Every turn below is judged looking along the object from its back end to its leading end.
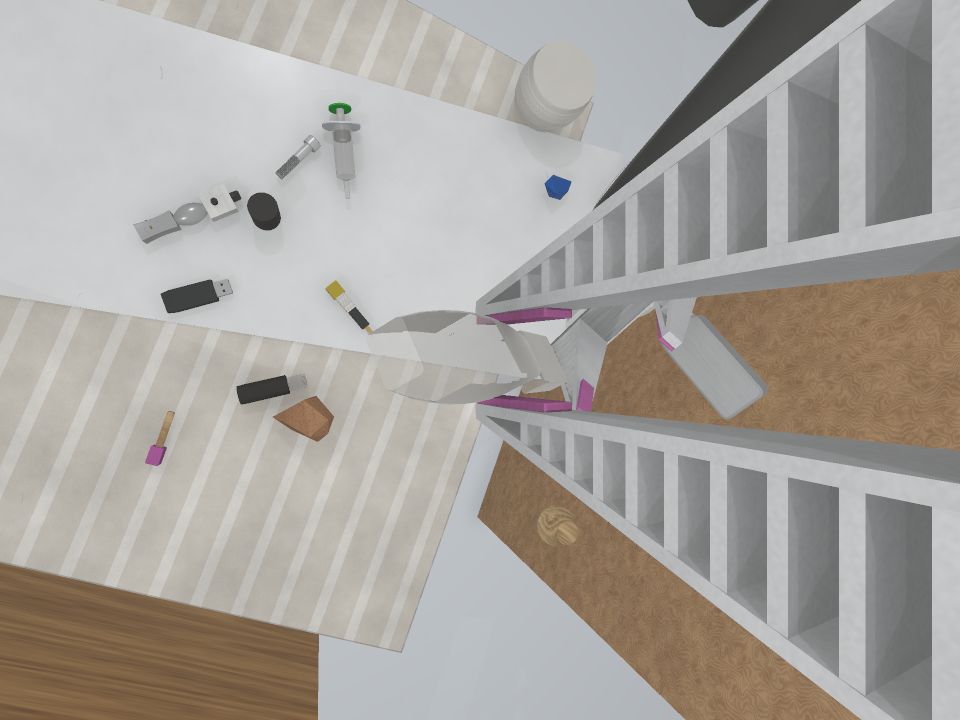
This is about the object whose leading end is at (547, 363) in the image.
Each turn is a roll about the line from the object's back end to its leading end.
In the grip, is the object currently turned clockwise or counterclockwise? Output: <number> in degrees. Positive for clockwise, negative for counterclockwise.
-27

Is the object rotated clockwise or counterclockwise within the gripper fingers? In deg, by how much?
27° counterclockwise
